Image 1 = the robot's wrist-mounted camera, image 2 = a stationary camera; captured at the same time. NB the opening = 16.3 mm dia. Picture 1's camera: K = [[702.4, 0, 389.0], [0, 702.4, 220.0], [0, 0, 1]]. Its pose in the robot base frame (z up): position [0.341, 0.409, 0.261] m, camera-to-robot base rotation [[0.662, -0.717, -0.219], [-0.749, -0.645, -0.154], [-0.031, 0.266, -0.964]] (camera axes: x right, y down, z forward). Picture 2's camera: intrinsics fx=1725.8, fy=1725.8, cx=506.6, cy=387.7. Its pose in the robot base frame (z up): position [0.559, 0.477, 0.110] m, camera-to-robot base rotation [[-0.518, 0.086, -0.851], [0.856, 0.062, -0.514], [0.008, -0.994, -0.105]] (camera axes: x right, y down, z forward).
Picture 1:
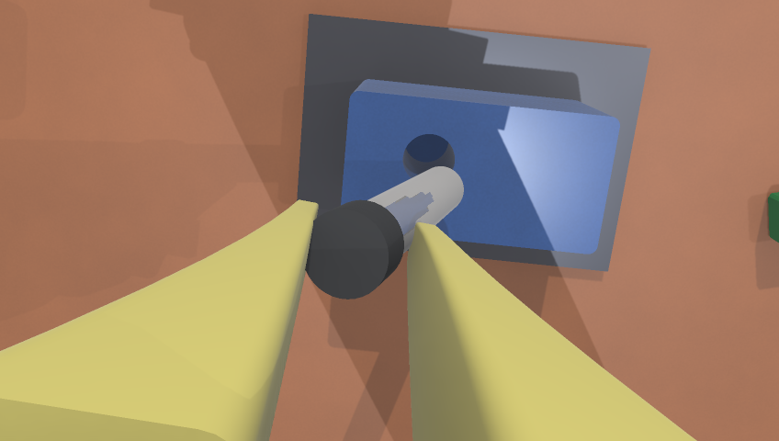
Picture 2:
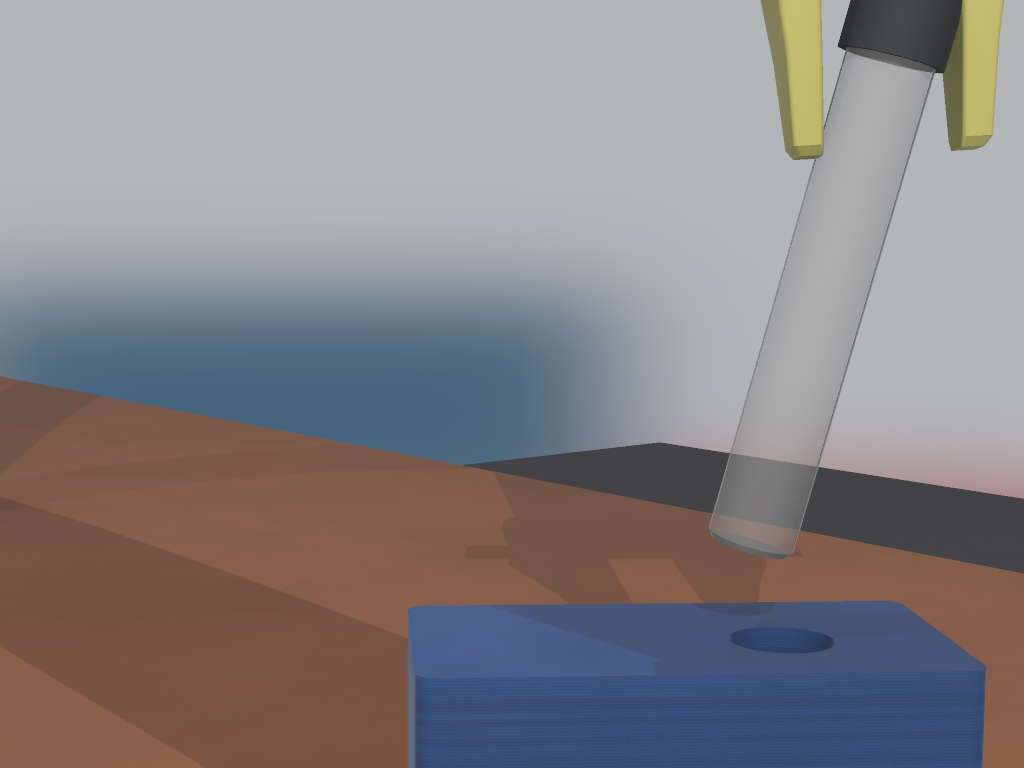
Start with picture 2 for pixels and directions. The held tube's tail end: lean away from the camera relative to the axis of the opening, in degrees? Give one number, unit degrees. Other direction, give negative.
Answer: 0
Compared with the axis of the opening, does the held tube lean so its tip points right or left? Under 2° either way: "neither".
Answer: Left
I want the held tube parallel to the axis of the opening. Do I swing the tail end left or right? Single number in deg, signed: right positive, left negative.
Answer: -14
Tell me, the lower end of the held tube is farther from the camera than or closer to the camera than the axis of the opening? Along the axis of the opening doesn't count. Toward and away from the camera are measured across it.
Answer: Farther
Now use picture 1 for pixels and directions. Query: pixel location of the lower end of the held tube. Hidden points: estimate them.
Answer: (441, 188)
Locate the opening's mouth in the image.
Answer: (428, 159)
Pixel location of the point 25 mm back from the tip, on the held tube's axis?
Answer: (422, 201)
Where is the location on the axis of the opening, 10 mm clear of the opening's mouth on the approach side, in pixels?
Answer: (429, 165)
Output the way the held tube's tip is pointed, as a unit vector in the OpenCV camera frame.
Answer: [0.27, -0.17, 0.95]
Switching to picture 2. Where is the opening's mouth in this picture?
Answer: (781, 639)
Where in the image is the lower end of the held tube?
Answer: (749, 545)
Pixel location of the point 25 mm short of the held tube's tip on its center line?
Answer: (793, 392)
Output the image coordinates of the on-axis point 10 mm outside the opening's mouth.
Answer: (783, 575)
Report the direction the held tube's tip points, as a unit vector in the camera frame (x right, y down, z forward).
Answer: [-0.25, 0.96, 0.14]
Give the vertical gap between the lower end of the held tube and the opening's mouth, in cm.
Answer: 1.36
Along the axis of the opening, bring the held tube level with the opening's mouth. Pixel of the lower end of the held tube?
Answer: (747, 631)
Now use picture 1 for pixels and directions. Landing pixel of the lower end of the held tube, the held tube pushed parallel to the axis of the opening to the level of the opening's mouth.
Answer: (439, 179)
